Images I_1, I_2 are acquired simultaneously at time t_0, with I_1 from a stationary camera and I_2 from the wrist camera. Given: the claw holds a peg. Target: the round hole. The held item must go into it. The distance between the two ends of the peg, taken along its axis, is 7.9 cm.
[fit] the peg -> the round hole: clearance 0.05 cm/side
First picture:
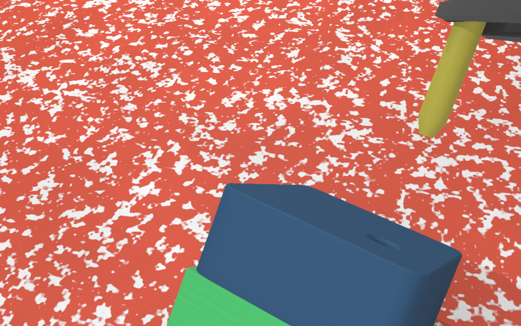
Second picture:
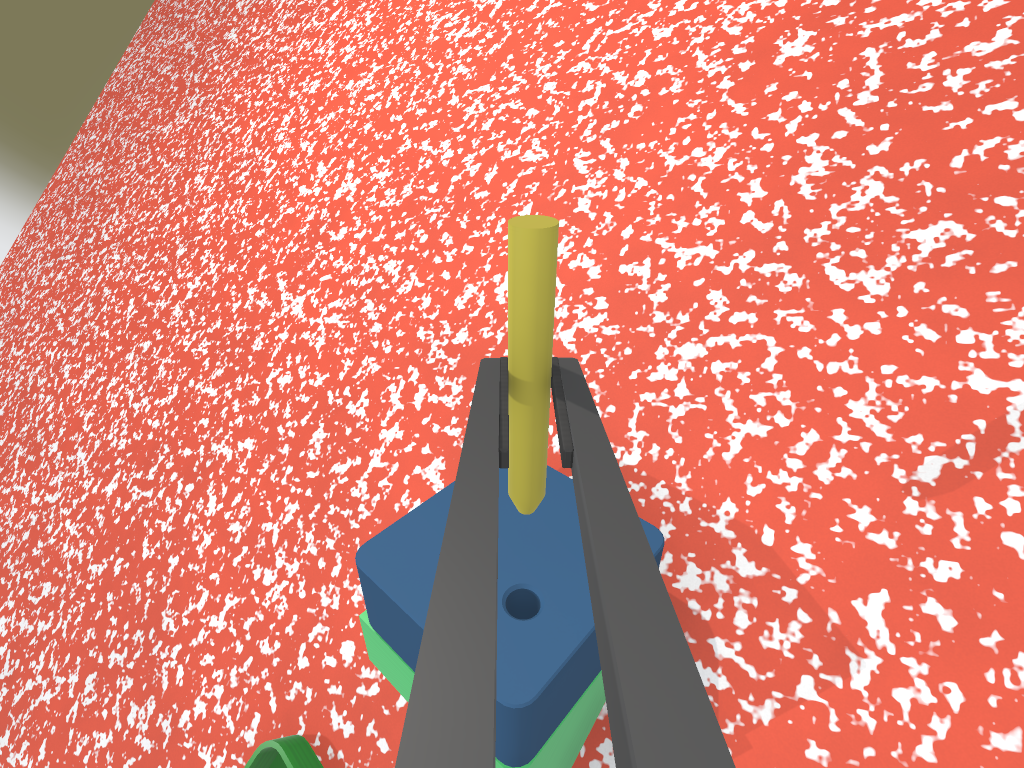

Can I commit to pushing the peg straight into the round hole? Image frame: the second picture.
Yes. It's lined up and straight, so slide it straight in.
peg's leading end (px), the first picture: (425, 135)
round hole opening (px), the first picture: (383, 241)
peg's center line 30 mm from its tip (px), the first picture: (457, 56)
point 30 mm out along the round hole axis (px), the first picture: (413, 165)
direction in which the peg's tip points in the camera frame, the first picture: [-0.33, 0.93, 0.12]
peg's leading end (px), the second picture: (526, 507)
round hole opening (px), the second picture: (523, 601)
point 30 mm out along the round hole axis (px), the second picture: (524, 536)
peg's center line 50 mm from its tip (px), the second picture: (530, 350)
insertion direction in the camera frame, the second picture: [0.00, 0.85, 0.53]
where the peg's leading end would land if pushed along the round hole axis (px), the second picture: (524, 601)
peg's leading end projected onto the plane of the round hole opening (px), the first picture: (384, 241)
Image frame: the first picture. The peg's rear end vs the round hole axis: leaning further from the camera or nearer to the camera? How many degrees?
0°
